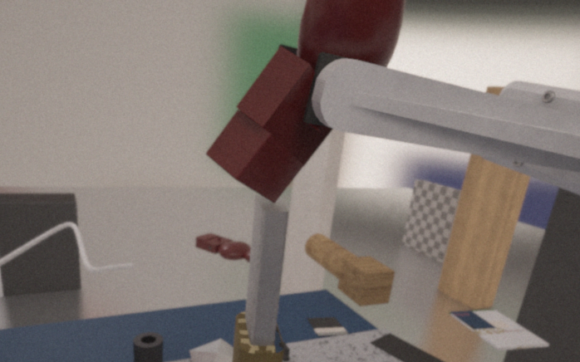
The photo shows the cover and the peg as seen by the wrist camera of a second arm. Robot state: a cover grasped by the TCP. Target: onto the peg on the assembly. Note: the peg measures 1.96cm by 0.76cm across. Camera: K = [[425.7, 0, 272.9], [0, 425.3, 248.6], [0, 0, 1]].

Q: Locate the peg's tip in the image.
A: x=271, y=202

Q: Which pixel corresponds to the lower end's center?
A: x=242, y=180

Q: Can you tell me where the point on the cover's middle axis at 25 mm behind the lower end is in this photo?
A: x=299, y=105

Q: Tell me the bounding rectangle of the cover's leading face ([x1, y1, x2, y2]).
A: [203, 152, 275, 204]

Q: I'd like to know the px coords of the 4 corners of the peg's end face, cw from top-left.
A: x=254, y=194, x=278, y=196, x=289, y=212, x=262, y=210

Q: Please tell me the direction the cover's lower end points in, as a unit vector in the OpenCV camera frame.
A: [-0.62, 0.77, 0.15]

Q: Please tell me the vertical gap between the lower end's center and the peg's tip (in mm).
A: 7

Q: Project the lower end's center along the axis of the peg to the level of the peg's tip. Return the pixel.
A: x=240, y=205

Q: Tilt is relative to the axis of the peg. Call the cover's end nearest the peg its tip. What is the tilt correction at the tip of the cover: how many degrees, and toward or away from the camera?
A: 7.1° away from the camera

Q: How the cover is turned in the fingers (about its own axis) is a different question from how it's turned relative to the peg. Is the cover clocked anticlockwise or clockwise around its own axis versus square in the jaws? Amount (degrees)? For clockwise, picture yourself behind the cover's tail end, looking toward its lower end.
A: 30.5° anticlockwise

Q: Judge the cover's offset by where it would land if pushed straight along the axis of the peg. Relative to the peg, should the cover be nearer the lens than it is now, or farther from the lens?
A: Farther

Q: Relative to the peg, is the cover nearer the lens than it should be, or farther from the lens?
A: Nearer

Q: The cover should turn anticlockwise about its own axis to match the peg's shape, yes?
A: yes

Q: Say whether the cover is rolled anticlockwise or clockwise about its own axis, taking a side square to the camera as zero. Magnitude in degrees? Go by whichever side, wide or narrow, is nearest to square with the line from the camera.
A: 32.3° clockwise
